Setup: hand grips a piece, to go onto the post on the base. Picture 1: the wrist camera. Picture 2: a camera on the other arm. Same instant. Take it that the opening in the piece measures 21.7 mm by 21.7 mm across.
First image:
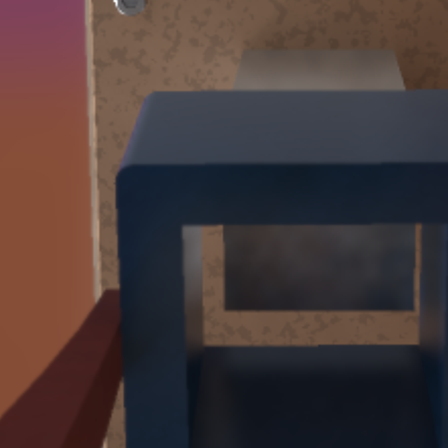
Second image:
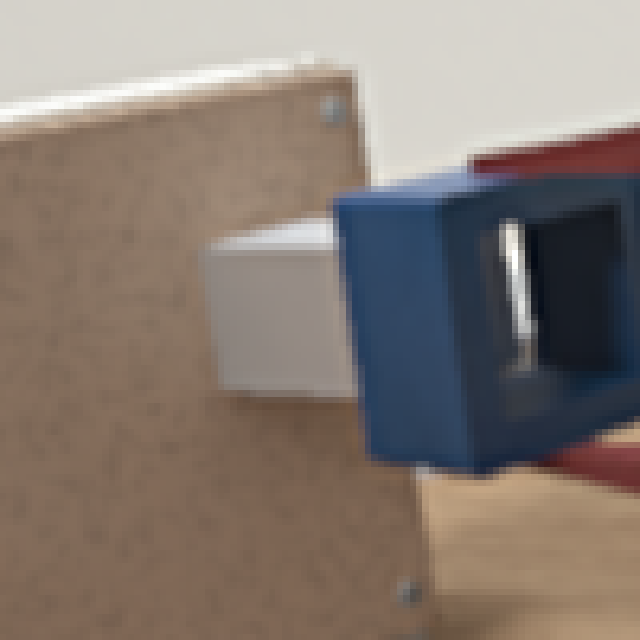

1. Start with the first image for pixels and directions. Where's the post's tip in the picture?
[319, 220]
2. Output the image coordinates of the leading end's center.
[311, 245]
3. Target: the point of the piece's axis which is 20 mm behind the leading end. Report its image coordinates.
[315, 342]
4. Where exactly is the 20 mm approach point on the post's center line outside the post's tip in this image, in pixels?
[320, 297]
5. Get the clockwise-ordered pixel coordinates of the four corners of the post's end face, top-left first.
[221, 127], [417, 127], [414, 311], [224, 311]
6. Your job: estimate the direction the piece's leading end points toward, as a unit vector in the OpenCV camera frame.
[-0.02, -0.25, 0.97]
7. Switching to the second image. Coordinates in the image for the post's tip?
[459, 304]
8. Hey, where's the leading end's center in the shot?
[454, 302]
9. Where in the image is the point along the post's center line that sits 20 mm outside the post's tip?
[574, 305]
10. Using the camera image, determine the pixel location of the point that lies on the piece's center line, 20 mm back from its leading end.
[561, 308]
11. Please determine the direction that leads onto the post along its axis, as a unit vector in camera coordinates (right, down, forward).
[-0.74, 0.06, 0.67]
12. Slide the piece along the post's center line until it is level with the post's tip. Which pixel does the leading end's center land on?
[446, 302]
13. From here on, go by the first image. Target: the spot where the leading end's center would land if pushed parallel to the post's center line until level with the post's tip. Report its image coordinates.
[311, 240]
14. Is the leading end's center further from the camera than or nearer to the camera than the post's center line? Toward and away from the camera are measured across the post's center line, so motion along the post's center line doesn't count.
further
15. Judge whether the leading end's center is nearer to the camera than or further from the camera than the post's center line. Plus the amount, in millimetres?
further, 2.1 mm
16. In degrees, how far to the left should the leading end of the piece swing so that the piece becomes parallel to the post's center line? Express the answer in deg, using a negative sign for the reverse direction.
-1
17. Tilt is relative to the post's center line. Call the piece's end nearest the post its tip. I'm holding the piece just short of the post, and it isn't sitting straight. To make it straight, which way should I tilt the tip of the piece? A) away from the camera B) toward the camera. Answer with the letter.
A
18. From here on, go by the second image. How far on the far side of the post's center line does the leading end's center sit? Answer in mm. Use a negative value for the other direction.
-2.2
